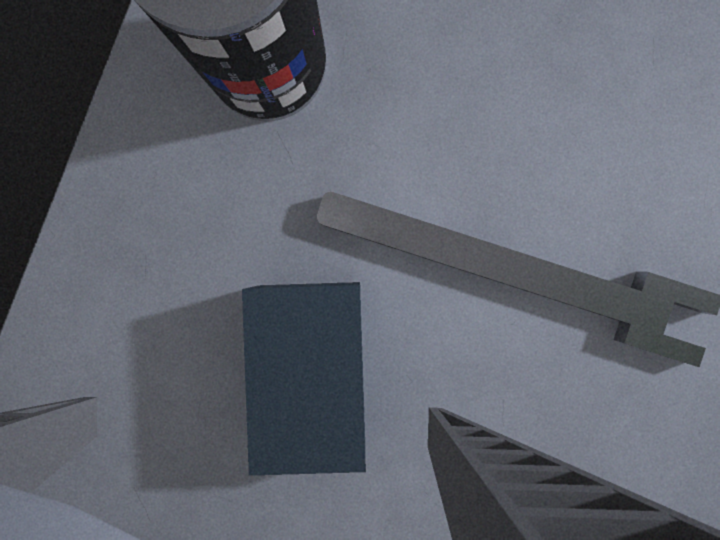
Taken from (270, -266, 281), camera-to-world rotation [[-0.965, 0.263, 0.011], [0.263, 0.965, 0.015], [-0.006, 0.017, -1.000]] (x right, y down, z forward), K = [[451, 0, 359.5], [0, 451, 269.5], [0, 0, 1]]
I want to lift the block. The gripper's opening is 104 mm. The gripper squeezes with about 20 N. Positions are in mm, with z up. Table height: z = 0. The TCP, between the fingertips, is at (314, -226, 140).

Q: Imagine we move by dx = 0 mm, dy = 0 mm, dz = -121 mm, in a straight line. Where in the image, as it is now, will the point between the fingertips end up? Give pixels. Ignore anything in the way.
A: (308, 348)

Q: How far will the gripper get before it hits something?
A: All the way

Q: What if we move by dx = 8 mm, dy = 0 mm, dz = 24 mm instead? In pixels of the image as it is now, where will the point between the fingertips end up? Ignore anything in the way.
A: (210, 463)

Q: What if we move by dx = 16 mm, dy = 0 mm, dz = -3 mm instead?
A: (216, 431)

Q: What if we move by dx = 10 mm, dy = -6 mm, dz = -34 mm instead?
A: (252, 383)

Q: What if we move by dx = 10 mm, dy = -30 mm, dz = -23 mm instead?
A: (229, 327)
